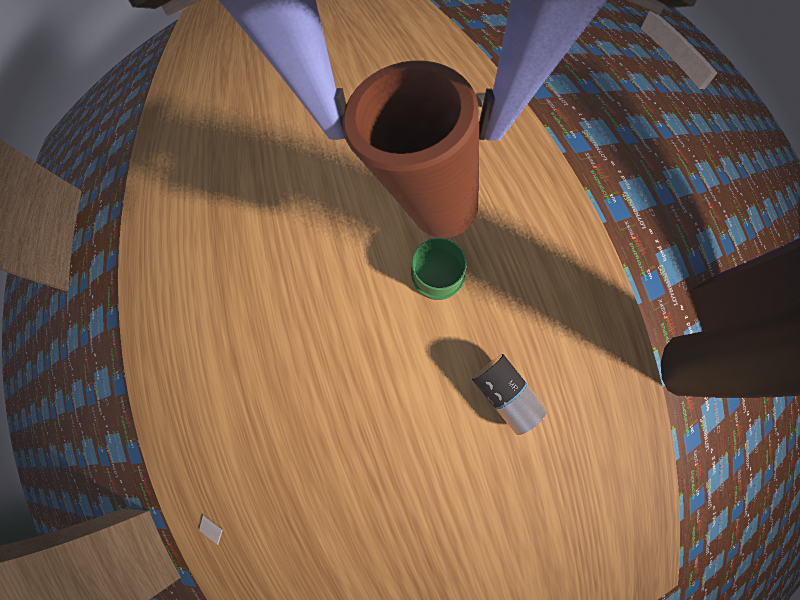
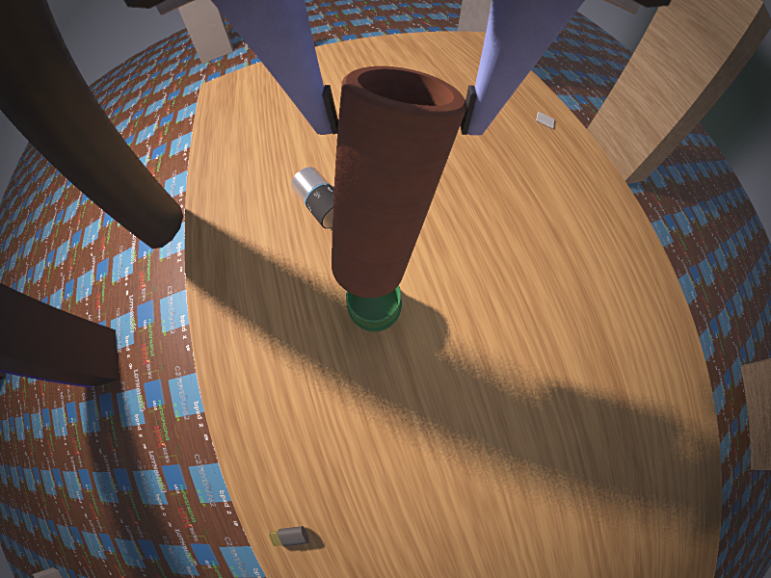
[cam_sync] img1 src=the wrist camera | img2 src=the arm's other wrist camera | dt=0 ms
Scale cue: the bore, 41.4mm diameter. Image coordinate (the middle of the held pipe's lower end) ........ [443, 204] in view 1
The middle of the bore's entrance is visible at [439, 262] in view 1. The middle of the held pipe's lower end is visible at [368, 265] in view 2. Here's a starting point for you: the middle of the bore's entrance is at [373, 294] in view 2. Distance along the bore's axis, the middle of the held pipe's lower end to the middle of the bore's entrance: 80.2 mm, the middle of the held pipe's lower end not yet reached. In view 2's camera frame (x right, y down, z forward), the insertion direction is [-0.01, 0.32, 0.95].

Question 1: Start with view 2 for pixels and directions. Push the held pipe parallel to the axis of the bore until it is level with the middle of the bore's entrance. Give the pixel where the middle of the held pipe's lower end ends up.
[372, 305]
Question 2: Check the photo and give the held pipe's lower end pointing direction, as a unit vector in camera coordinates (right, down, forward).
[-0.16, 0.50, 0.85]
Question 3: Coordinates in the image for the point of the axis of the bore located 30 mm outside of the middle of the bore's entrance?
[372, 282]
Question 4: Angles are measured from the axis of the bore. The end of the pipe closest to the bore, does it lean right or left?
It leans left.
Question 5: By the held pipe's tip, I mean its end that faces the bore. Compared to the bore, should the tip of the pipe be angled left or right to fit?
Right.
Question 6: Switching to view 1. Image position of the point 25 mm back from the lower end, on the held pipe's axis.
[438, 190]
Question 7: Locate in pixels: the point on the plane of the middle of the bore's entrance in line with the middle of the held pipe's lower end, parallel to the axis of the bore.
[439, 252]
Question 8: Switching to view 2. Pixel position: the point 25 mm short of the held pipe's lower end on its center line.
[374, 235]
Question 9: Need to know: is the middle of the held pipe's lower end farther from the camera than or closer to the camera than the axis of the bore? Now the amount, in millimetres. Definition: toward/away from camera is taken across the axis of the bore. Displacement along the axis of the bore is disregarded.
8.8 mm closer
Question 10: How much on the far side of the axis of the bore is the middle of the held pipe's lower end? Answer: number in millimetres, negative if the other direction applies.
-8.8
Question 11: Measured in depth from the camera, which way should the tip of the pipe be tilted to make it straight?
Away from the camera
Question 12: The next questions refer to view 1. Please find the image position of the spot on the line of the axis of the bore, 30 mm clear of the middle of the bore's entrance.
[440, 249]
